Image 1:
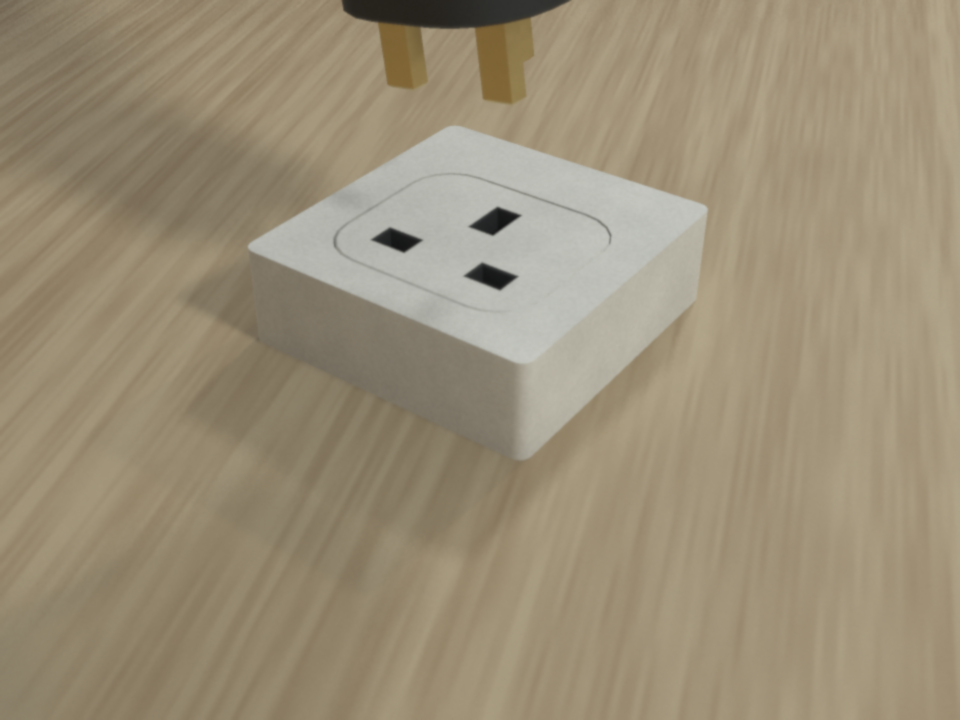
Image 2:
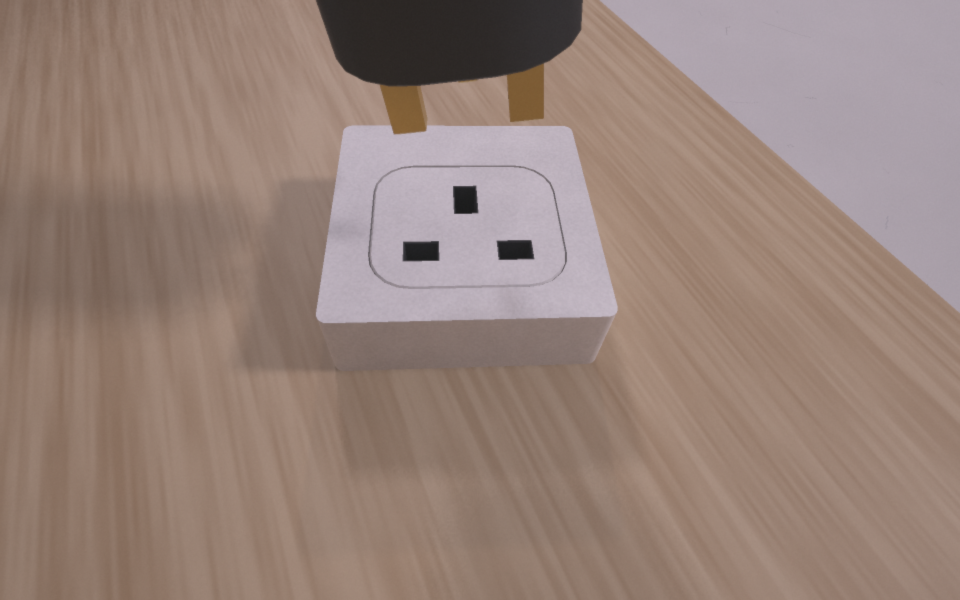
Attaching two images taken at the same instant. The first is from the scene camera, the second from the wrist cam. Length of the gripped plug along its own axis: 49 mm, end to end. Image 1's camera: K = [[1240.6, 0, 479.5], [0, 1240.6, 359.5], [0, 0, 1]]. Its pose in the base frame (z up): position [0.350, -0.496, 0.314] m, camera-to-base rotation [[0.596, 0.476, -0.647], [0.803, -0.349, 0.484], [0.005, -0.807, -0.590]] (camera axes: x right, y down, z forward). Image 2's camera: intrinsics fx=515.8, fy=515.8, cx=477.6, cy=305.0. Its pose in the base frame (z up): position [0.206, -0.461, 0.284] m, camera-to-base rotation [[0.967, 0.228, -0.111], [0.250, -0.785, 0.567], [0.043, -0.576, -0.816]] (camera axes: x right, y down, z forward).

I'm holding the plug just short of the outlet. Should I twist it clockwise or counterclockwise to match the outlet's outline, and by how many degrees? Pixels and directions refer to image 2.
Counterclockwise, 2 degrees.

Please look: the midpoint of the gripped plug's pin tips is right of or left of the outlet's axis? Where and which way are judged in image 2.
left

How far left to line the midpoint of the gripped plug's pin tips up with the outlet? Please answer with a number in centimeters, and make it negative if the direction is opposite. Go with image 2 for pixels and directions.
-0.06

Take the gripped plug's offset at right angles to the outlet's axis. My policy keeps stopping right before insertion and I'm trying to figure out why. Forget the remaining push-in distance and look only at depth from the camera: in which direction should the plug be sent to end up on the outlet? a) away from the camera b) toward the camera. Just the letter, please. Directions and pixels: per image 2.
b

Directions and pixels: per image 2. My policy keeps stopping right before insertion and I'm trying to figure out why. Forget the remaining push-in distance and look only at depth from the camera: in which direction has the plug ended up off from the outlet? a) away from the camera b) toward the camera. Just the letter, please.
a
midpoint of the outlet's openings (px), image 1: [472, 236]
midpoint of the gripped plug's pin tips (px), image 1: [488, 76]
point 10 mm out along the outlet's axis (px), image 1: [472, 190]
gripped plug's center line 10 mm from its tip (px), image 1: [482, 21]
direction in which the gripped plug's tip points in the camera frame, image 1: [0.11, 0.86, 0.51]
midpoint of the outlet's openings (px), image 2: [466, 221]
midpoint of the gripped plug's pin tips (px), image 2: [468, 93]
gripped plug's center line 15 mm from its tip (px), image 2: [457, 16]
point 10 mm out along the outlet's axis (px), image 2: [467, 189]
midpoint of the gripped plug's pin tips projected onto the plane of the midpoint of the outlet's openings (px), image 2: [464, 206]
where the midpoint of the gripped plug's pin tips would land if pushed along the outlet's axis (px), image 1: [486, 225]
